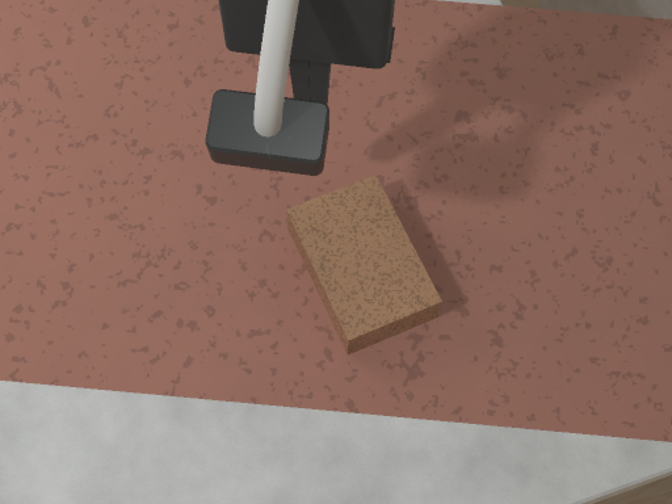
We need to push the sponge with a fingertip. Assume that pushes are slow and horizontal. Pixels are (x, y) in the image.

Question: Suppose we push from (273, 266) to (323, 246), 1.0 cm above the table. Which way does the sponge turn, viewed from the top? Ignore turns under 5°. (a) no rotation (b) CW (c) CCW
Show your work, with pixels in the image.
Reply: In the image, it goes mostly right.
The center of mass is at (361, 263).
The push's line passes above the center of mass.
Pushing right, above the center of mass, turns it clockwise.
Answer: b
